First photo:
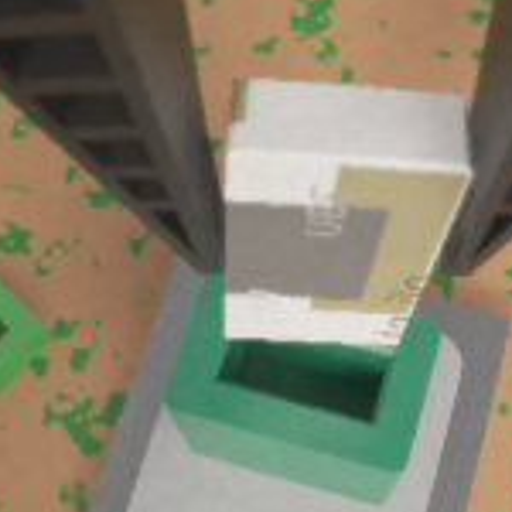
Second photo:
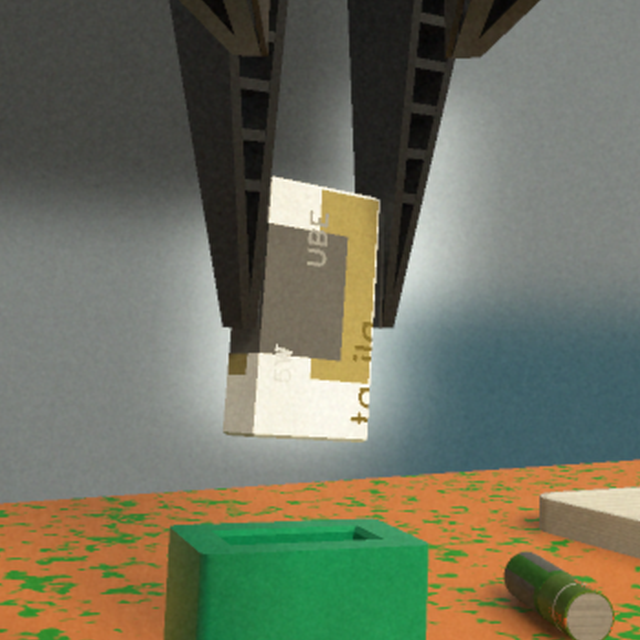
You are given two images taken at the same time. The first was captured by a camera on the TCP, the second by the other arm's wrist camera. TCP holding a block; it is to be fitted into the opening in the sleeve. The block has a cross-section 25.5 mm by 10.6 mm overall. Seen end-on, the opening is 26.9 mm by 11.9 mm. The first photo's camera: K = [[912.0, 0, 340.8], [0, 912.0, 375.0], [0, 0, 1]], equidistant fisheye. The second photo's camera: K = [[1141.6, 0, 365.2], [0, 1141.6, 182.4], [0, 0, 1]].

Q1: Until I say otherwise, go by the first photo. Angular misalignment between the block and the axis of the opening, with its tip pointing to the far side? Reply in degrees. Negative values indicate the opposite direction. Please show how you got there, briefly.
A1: If it were straight, the block would be seen about 21° from end-on
It's seen about 25° from end-on
Its top leans 25 - 21 = 4° to the far side, so its tip points to the near side
Final answer: -4
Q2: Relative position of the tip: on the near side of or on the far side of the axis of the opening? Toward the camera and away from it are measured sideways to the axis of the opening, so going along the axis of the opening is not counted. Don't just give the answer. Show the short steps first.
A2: The first photo: tip at [311, 310], opening at [304, 364]
The second photo: tip at [295, 439], opening at [297, 534]
Let g be the gap along the axis, d the offset away from the first photo's camera, and s the offset to the right in the first photo
s ≈ 1.0 mm
In the first photo it looks 8.3 mm out along the axis: 0.31 g + 0.95 d - 0.01 s = 8.3
In the second photo it looks 17.1 mm out along the axis: 0.98 g + 0.15 d + 0.1 s = 17.1
Solving: g = 16.8 mm, d = 3.2 mm
Final answer: far side
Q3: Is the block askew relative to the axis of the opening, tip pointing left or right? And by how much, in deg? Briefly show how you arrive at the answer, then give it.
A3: Tip at [311, 310]
30 mm back along its center line: [333, 206]
If it were straight, that would be at [314, 219]
The difference has a component of 18.2 px right
At about 8.28 px/mm, that's 18.2 / 8.28 = 2.2 mm
Its top leans asin(2.2 / 30) = 4° that way, so its tip points left
Final answer: left, 4 deg
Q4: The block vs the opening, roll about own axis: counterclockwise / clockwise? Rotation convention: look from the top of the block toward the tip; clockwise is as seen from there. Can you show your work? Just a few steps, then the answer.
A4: Across its tip, its midline runs from [231, 306] to [391, 314]
Matched to the opening, that would run from [234, 287] to [388, 333]
So it's rolled about 15° counterclockwise
Final answer: counterclockwise
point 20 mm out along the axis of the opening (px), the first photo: [304, 323]
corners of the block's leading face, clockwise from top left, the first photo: [232, 278], [390, 286], [391, 342], [229, 334]
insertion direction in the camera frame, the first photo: [-0.04, 0.30, 0.95]
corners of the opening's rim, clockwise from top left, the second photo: [217, 531], [353, 526], [377, 538], [234, 544]
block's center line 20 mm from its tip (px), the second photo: [302, 331]
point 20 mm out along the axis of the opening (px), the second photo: [301, 423]
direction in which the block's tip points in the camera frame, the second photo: [-0.06, 0.98, -0.21]
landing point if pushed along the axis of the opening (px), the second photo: [291, 531]
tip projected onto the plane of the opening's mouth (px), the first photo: [310, 346]
